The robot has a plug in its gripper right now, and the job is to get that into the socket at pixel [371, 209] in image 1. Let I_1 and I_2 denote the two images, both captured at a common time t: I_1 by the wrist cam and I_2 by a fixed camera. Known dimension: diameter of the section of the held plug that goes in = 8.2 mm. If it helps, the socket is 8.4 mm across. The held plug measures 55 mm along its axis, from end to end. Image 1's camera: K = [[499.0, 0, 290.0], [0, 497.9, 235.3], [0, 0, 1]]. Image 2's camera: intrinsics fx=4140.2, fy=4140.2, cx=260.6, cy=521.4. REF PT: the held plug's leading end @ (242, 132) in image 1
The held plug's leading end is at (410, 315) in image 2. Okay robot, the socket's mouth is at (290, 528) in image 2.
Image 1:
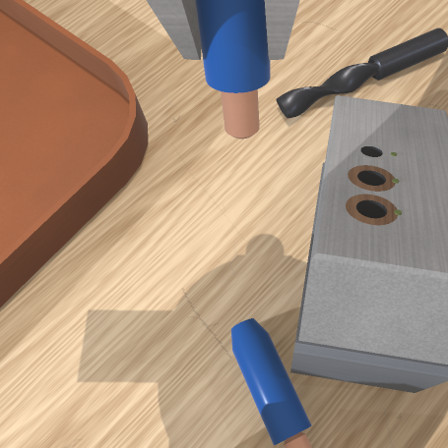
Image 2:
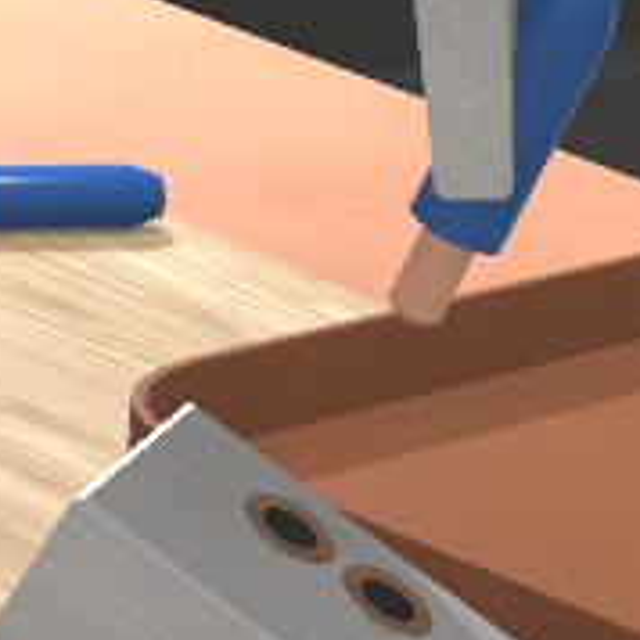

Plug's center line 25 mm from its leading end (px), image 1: (234, 25)
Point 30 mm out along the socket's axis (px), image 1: (396, 103)
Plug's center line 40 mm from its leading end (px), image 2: (540, 63)
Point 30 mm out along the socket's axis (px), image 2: (407, 356)
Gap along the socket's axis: 20.3 mm
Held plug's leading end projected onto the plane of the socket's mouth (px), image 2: (335, 425)
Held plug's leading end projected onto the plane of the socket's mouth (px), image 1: (240, 202)
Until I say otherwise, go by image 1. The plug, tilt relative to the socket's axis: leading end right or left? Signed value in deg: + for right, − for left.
4.6
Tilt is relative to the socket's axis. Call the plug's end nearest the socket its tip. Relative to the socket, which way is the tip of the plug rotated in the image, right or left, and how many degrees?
Right, 4.6 degrees
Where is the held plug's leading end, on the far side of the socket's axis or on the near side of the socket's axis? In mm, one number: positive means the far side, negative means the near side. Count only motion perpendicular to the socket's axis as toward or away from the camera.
-5.2
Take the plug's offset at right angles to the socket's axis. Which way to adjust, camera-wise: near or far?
Far.
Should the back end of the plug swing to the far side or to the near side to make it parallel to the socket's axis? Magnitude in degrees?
Far side, 6.7°
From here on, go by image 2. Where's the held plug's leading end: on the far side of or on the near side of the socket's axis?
Far side
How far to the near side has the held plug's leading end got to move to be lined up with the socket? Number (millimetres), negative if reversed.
35.0
